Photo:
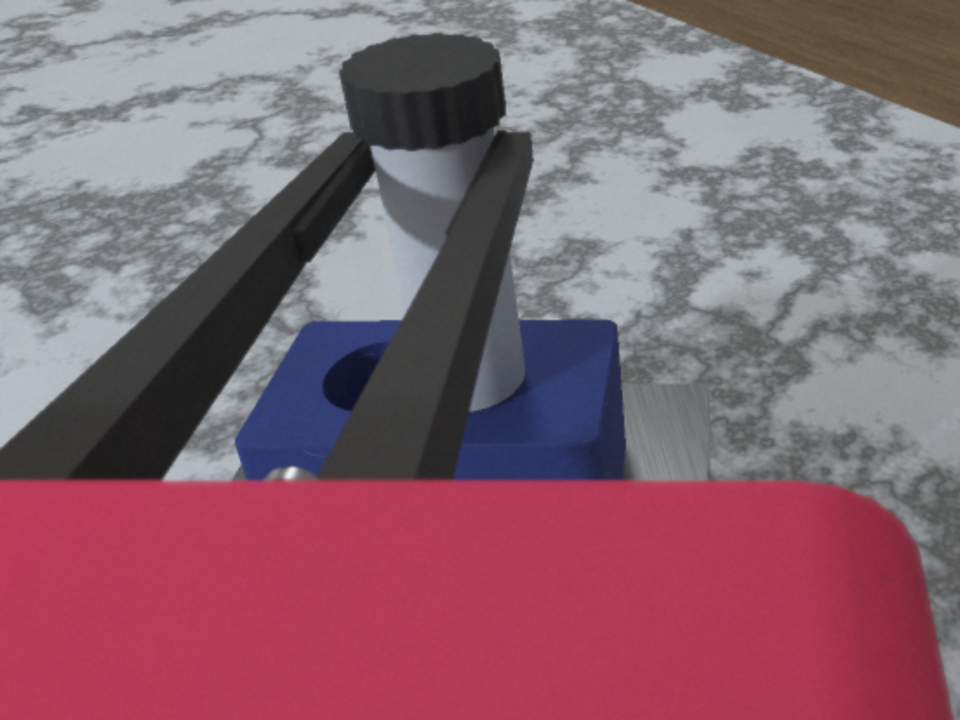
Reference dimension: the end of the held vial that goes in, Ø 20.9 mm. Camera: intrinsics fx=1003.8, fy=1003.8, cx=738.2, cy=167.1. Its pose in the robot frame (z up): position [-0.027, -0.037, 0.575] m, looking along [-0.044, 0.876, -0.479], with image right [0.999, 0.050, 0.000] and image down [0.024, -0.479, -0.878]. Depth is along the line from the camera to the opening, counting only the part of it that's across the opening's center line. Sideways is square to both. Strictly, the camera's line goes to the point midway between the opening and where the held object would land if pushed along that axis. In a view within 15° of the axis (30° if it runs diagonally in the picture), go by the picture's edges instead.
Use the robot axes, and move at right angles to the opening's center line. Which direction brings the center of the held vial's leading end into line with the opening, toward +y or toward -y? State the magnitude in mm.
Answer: +y, 0.8 mm

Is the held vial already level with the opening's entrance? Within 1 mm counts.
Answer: Yes

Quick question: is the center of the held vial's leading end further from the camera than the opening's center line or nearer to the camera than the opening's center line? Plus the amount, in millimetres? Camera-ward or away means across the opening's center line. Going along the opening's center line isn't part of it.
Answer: Nearer, 8.9 mm

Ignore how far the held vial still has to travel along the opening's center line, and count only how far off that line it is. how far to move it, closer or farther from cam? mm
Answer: farther, 8.9 mm

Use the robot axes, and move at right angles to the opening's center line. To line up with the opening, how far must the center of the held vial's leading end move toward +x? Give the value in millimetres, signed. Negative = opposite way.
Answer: -19.6

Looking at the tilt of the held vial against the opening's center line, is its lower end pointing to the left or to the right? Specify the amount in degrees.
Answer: 0°

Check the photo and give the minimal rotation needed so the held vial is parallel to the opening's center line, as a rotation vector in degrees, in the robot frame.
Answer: [0, 0, 0]

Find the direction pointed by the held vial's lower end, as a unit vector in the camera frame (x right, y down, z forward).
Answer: [0.00, 0.88, 0.48]

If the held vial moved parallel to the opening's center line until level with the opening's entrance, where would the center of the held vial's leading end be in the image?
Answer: [473, 380]

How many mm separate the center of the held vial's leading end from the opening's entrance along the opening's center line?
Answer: 0.2 mm

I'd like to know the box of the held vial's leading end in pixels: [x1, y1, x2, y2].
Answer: [425, 350, 520, 411]

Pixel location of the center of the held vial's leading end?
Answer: [473, 379]

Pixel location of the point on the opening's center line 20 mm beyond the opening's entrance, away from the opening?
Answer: [361, 294]

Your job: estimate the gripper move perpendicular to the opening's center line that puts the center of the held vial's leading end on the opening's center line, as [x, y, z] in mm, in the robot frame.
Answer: [-19.6, 0.8, 0.0]

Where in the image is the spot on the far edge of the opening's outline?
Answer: [375, 343]

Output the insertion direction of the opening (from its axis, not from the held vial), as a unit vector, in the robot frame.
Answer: [0.00, 0.00, -1.00]

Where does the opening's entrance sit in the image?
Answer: [379, 374]

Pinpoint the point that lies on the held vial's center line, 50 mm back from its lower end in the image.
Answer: [437, 162]

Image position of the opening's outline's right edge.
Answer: [434, 361]
